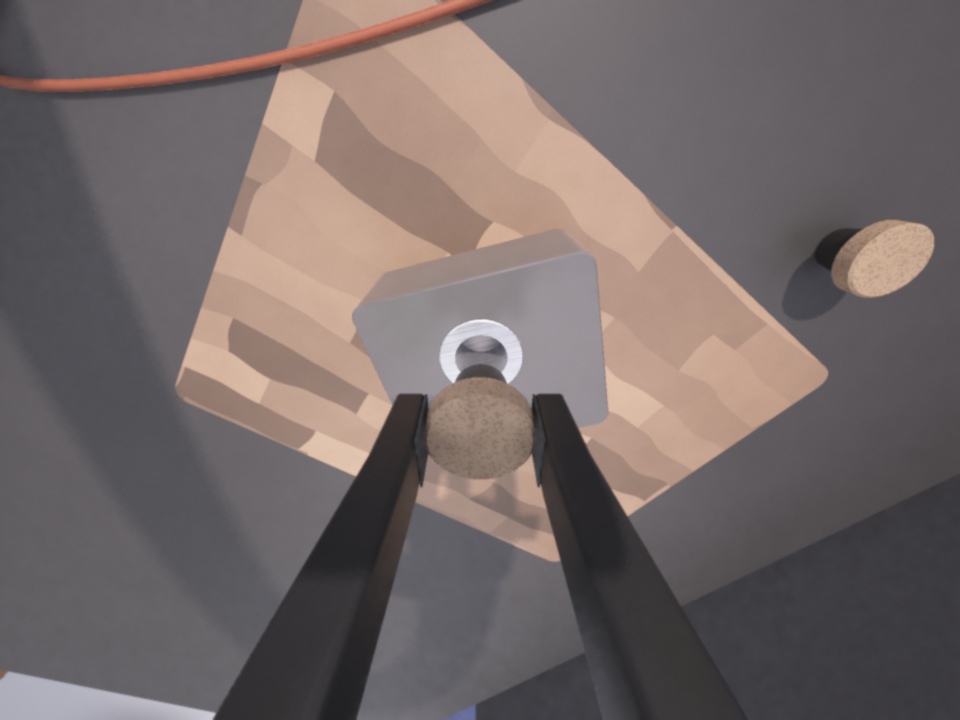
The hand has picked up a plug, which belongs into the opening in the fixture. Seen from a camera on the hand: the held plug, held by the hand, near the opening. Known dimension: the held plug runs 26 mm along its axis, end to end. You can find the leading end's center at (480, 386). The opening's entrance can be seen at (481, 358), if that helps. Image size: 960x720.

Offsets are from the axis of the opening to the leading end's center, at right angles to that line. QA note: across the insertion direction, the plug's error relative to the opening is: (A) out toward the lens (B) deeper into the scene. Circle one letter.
A

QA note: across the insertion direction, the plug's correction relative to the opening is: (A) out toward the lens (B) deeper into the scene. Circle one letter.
B
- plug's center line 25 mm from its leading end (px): (479, 441)
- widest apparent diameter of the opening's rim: 53 px
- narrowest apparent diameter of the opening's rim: 45 px
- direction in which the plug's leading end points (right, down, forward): [0.01, -0.50, 0.87]
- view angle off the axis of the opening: 31°
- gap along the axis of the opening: 27.8 mm
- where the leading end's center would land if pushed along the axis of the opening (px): (480, 345)
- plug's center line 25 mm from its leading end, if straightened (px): (481, 442)
